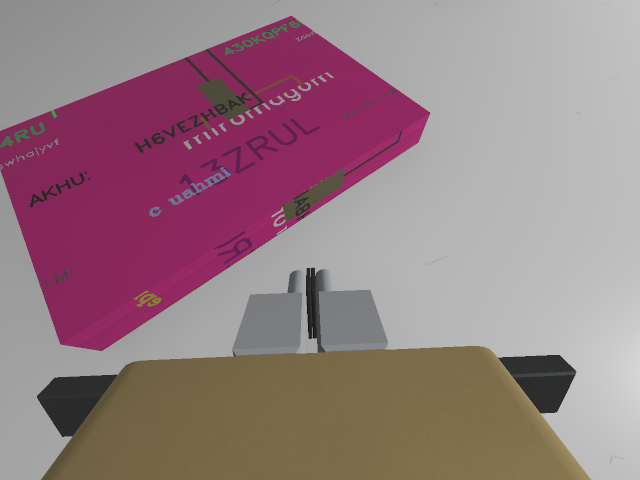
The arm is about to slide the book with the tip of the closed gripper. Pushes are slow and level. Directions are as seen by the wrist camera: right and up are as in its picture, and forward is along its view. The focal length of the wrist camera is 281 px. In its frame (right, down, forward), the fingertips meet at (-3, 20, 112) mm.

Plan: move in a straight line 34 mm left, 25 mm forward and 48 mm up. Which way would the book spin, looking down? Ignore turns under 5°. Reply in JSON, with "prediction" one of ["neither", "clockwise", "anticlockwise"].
{"prediction": "neither"}
